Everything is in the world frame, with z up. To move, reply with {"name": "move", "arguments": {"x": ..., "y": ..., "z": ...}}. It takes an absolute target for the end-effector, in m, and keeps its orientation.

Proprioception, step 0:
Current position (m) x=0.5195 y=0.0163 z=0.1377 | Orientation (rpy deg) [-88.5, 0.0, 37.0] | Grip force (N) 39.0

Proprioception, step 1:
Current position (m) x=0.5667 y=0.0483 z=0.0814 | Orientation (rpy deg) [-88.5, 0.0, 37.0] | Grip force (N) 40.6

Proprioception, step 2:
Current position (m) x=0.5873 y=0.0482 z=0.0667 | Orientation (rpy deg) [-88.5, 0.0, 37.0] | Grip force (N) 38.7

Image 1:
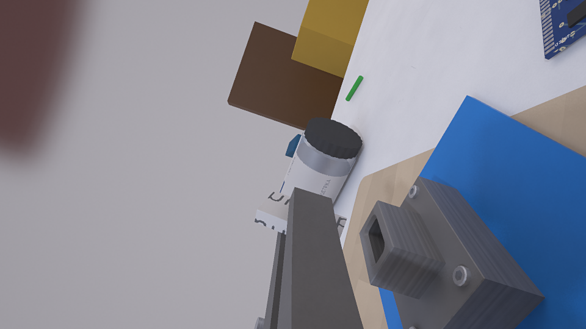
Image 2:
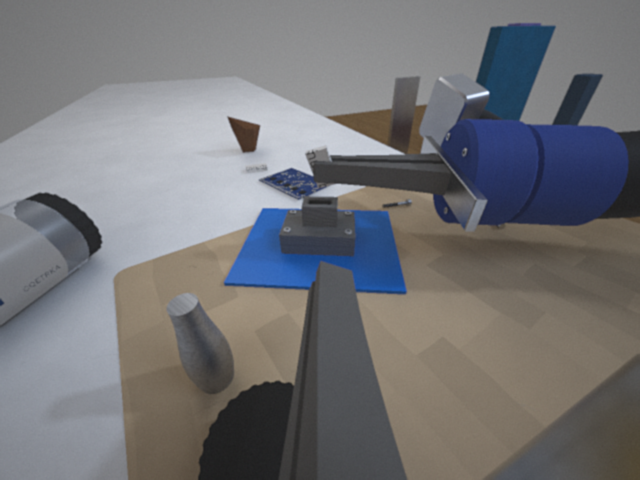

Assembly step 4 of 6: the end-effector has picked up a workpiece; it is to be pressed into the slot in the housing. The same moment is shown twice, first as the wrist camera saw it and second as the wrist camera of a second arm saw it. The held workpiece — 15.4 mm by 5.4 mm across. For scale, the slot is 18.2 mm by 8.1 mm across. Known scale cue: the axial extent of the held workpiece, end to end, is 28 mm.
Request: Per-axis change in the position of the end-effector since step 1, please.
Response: x=0.0206 y=-0.0001 z=-0.0147

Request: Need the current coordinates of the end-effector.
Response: x=0.5873 y=0.0482 z=0.0667

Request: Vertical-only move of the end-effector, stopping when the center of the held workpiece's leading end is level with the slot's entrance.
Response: {"name": "move", "arguments": {"x": 0.5873, "y": 0.0482, "z": 0.0529}}
